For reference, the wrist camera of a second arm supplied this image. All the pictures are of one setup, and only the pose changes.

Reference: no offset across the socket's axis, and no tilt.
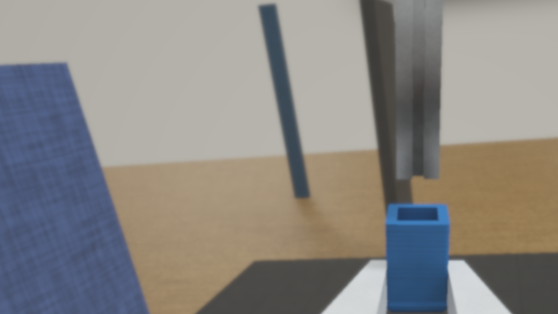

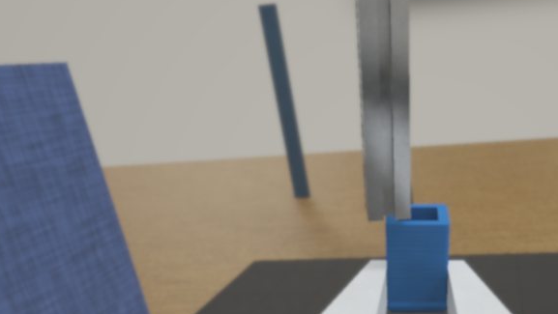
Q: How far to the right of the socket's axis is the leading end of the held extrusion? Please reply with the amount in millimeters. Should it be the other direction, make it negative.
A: -8
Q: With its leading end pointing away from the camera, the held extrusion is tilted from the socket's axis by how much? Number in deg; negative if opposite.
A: 3
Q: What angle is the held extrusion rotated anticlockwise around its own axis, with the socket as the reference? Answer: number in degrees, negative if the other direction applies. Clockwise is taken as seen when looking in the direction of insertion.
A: 10
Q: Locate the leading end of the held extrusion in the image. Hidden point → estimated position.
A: [387, 212]

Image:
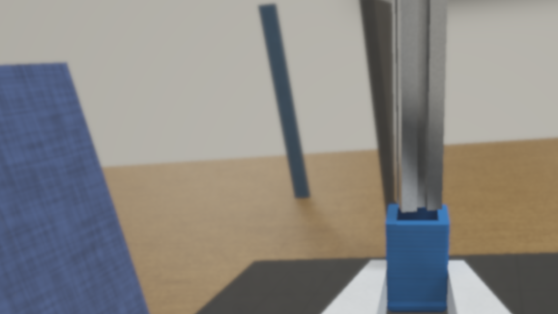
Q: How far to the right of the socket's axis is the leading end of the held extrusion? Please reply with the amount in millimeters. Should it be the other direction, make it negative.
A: 0
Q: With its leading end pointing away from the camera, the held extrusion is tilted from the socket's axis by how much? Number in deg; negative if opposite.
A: 0
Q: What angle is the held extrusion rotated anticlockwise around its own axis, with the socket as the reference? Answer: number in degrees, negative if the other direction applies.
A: 13
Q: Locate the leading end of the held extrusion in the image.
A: [417, 204]

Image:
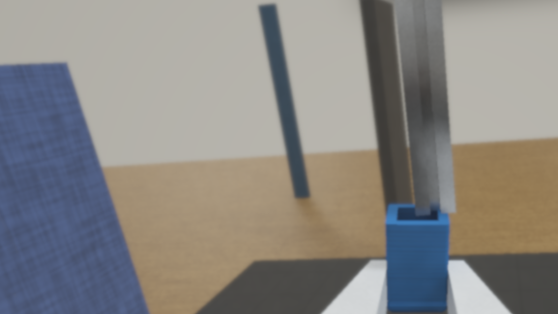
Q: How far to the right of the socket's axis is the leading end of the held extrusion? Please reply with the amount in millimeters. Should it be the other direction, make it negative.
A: 4
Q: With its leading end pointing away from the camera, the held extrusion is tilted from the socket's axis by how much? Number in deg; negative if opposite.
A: 0
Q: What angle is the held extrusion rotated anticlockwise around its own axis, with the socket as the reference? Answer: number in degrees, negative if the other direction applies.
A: 1
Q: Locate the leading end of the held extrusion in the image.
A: [434, 207]

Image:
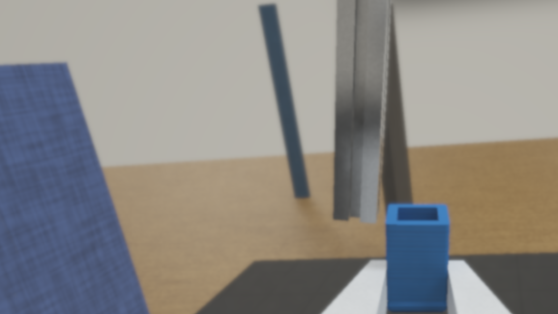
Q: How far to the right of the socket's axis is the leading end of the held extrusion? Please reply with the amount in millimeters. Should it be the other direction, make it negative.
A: -15
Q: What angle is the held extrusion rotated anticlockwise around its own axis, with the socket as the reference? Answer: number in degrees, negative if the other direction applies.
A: -1
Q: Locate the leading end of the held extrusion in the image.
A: [357, 214]

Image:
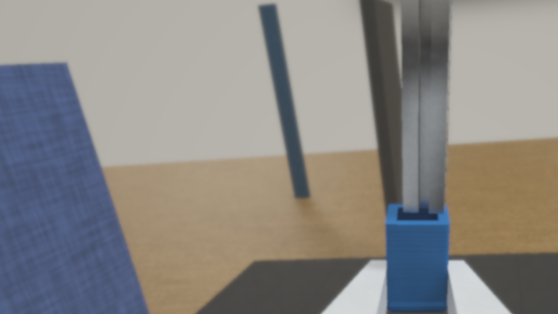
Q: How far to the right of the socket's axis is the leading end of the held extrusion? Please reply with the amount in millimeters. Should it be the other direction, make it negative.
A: 2
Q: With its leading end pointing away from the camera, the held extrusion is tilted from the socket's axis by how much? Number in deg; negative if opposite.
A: 6
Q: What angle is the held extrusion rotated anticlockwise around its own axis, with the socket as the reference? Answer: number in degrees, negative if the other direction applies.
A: -7
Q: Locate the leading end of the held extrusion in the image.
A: [425, 204]

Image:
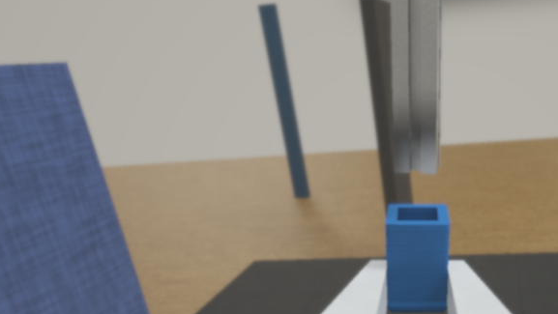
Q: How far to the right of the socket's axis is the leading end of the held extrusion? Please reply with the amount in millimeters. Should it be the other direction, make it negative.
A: 0
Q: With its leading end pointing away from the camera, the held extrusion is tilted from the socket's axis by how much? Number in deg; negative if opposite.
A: -2
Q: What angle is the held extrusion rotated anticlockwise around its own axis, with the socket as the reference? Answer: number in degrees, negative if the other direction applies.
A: -8
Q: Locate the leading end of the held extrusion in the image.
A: [418, 168]

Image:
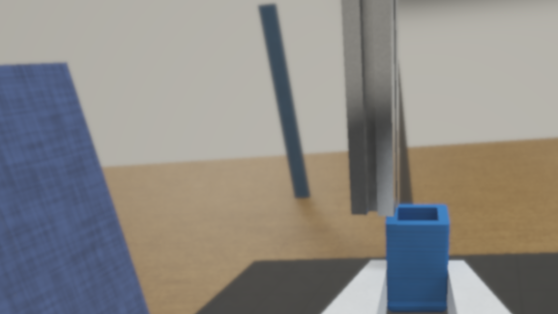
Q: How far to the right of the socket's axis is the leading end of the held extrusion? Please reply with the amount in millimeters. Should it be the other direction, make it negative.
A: -10
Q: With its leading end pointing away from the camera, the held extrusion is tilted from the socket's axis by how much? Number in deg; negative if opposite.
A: 0
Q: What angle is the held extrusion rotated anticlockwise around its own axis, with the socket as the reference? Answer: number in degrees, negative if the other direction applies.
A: -6
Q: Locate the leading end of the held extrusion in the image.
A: [376, 208]
